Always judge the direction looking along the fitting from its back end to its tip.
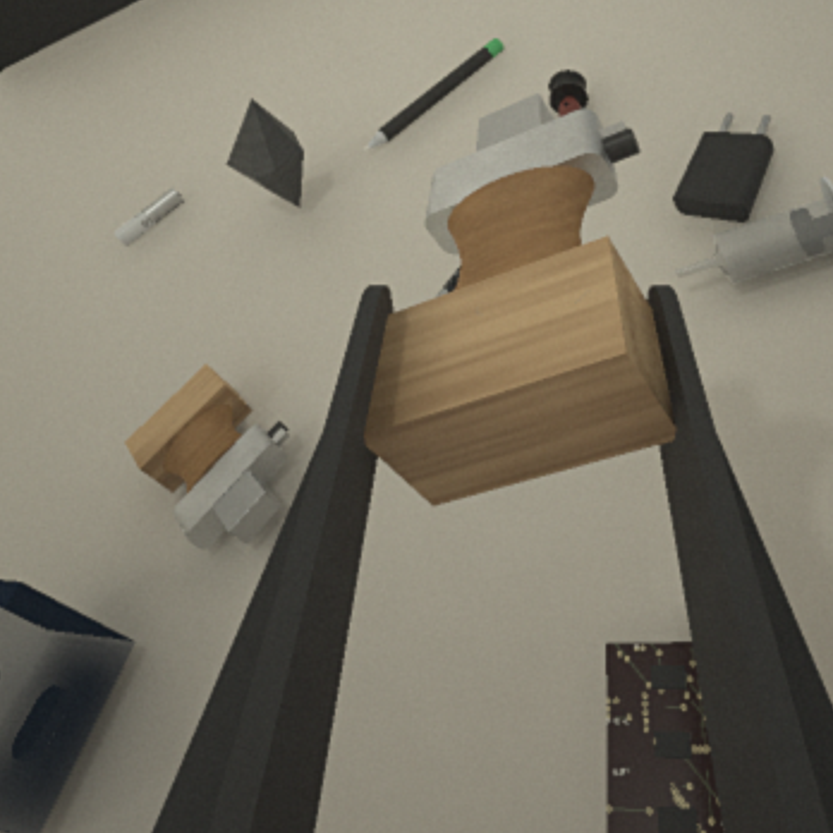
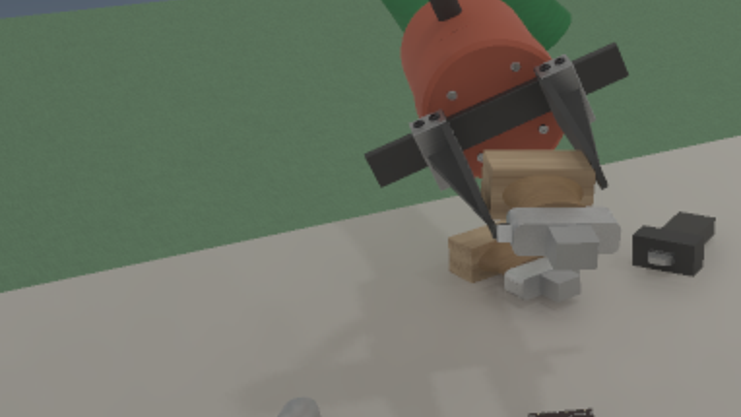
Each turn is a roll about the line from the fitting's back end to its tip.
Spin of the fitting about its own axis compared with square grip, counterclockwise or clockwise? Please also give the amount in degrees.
counterclockwise, 27 degrees
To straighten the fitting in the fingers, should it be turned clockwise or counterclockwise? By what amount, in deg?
clockwise, 27 degrees
